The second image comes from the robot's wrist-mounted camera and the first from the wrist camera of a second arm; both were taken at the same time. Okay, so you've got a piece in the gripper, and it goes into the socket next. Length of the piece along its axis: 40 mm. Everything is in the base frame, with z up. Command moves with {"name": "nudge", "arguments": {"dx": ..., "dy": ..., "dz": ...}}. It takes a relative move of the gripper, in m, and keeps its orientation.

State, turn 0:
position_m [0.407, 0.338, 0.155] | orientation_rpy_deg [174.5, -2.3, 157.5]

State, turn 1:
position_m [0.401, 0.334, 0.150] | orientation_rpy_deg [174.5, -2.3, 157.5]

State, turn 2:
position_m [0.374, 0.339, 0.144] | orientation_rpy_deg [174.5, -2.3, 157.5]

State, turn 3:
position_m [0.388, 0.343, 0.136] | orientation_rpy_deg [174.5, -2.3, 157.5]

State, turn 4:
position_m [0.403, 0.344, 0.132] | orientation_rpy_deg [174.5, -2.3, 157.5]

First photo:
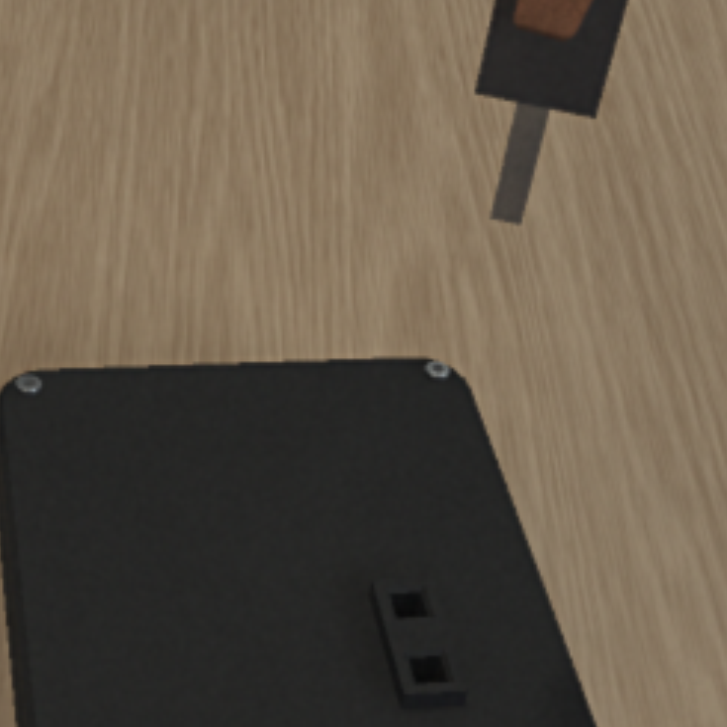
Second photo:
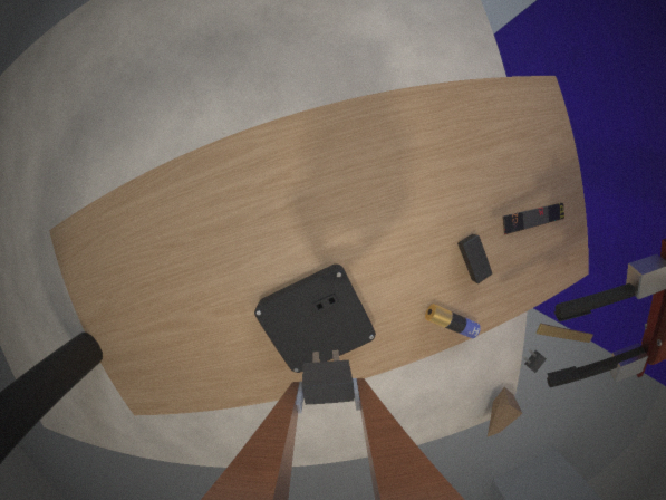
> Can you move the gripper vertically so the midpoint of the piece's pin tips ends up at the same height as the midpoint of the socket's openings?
{"name": "nudge", "arguments": {"dx": 0.000, "dy": 0.000, "dz": -0.078}}
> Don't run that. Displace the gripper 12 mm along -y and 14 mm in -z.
{"name": "nudge", "arguments": {"dx": 0.000, "dy": -0.012, "dz": -0.014}}
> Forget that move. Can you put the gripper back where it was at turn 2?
{"name": "nudge", "arguments": {"dx": -0.029, "dy": -0.005, "dz": 0.012}}
